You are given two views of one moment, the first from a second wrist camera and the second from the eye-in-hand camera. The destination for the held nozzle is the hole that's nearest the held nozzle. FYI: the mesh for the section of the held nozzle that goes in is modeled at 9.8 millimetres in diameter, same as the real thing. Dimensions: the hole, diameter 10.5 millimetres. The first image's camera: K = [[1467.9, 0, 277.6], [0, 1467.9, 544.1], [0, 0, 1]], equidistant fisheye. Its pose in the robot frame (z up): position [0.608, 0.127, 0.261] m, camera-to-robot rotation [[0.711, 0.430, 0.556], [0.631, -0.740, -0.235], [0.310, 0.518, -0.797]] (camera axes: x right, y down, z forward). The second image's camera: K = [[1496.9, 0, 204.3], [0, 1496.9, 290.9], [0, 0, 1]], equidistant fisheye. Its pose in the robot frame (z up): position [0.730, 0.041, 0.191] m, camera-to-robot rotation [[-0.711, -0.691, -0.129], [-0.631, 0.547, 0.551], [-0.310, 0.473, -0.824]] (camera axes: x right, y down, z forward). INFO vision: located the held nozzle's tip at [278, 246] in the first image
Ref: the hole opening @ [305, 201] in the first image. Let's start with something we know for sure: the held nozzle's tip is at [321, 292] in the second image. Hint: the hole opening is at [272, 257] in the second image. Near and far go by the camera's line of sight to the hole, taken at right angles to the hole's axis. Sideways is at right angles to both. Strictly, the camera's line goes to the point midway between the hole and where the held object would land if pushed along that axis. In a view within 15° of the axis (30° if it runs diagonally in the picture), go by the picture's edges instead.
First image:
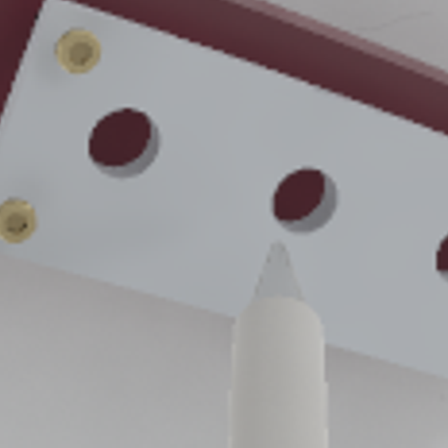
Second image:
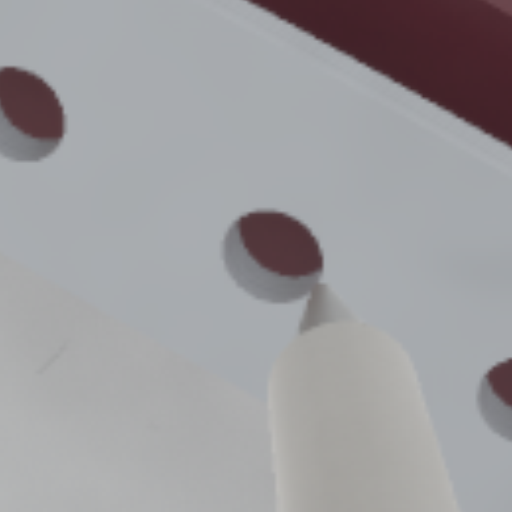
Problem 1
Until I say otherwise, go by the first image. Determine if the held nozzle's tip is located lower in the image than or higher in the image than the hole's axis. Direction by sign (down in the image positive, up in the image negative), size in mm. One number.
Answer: 2.8
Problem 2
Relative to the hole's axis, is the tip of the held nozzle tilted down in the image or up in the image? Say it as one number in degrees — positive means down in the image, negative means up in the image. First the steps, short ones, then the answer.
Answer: Tip at [278, 246]
30 mm back along its center line: [278, 368]
If it were straight, that would be at [352, 329]
The difference has a component of 35.4 px down in the image
At about 7.13 px/mm, that's 35.4 / 7.13 = 5.0 mm
Its rear end leans asin(5.0 / 30) = 10° that way, so its tip points up in the image
So: -10
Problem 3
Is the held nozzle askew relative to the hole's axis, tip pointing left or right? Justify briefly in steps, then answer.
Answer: Tip at [278, 246]
30 mm back along its center line: [278, 368]
If it were straight, that would be at [352, 329]
The difference has a component of 69.2 px left
At about 7.54 px/mm, that's 69.2 / 7.54 = 9.2 mm
Its rear end leans asin(9.2 / 30) = 18° that way, so its tip points right
So: right
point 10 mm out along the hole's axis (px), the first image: [327, 223]
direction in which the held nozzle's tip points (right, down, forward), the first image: [0.00, -0.68, 0.74]
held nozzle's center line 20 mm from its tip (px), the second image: [339, 379]
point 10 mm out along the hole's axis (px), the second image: [243, 305]
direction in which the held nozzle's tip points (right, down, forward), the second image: [0.00, -0.35, 0.94]
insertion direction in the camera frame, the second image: [0.31, -0.47, 0.82]
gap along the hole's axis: 10.0 mm
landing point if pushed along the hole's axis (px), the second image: [346, 244]
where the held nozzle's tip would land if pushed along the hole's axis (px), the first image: [257, 223]
